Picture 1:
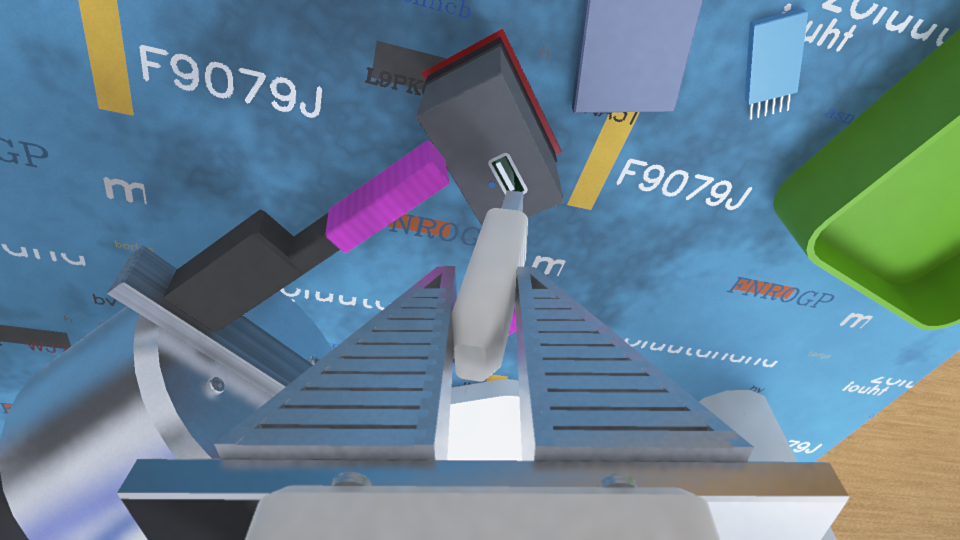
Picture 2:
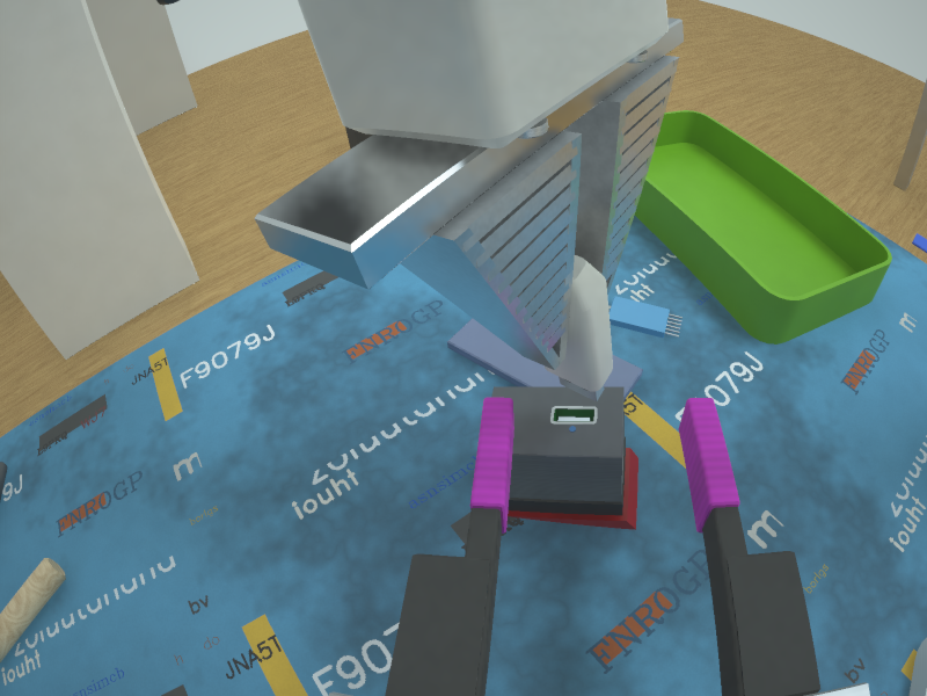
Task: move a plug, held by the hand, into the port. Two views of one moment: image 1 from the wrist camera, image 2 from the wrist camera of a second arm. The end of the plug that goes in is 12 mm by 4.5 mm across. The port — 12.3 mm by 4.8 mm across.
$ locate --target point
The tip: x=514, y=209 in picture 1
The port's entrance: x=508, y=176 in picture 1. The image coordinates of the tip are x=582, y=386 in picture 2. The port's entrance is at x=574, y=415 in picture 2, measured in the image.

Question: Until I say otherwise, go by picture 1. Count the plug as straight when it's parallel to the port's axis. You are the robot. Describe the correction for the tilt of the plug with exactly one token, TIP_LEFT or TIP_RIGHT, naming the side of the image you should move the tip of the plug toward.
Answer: TIP_LEFT

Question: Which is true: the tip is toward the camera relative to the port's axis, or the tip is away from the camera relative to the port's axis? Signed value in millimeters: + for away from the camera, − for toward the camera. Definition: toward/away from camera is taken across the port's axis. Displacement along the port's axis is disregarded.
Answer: 3.2

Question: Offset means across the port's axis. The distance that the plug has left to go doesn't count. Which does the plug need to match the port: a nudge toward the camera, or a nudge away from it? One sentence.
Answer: It needs a nudge toward the camera.

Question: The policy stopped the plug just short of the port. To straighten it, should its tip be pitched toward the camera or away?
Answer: Its tip should be pitched away from the camera.

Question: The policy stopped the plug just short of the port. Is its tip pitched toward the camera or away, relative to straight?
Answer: Its tip is pitched toward the camera.

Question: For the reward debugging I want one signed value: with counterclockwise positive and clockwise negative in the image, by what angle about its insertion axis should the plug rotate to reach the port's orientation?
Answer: 28°

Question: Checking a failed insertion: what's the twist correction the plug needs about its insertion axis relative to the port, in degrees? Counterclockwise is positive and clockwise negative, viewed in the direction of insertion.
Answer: 28°

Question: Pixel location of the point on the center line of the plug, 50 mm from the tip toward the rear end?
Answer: x=474, y=348

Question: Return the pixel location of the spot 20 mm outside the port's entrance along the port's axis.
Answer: x=509, y=210

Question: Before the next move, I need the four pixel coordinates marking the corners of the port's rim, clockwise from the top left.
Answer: x=491, y=162, x=506, y=155, x=524, y=190, x=510, y=197

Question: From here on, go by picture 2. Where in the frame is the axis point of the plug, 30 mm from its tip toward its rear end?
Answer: x=571, y=328

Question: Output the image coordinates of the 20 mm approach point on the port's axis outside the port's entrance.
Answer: x=568, y=372

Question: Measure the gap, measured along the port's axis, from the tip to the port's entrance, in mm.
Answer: 13.8 mm

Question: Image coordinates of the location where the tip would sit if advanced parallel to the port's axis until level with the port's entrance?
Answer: x=585, y=415

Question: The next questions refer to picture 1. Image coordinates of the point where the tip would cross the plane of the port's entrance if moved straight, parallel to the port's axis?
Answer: x=513, y=186
